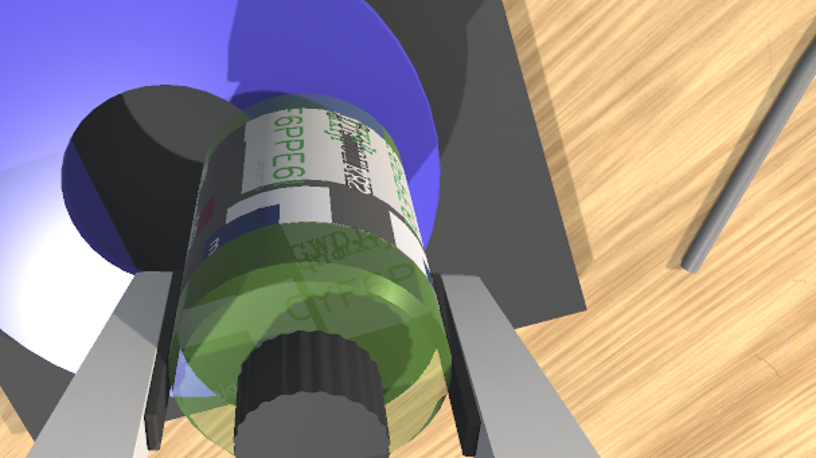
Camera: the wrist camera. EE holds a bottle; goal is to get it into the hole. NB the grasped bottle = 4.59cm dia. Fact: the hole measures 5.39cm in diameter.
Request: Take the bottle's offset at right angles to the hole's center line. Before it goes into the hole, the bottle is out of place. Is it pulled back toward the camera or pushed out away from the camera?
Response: Pulled back
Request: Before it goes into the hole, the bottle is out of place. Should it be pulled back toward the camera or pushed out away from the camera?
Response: Pushed out
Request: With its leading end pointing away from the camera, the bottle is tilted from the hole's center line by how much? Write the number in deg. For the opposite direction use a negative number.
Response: -5
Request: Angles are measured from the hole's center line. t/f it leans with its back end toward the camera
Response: false
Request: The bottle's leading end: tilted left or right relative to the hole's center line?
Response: Left
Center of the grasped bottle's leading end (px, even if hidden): (302, 178)
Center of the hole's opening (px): (172, 189)
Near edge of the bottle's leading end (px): (318, 98)
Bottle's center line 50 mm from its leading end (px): (307, 334)
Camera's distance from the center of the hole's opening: 18.8 cm
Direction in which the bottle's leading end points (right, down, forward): [0.03, -0.44, 0.90]
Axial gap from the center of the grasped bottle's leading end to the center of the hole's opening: 3.7 mm
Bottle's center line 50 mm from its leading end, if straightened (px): (303, 313)
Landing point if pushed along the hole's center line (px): (302, 171)
